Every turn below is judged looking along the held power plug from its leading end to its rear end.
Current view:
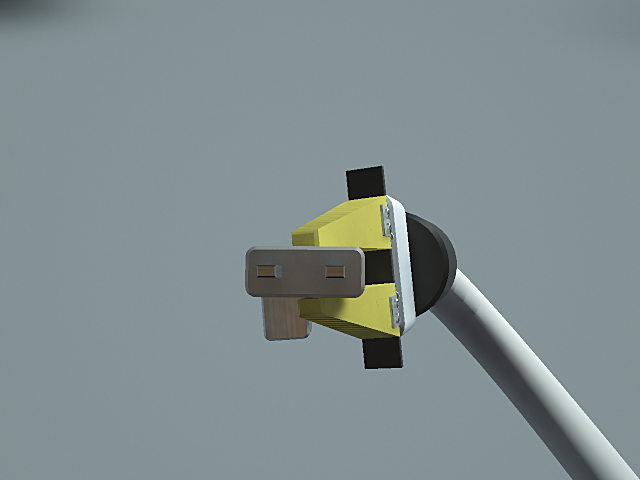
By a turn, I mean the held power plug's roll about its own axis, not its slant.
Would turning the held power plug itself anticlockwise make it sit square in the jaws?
Yes

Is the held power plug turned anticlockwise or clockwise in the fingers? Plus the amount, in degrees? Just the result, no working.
Clockwise, 5.8°
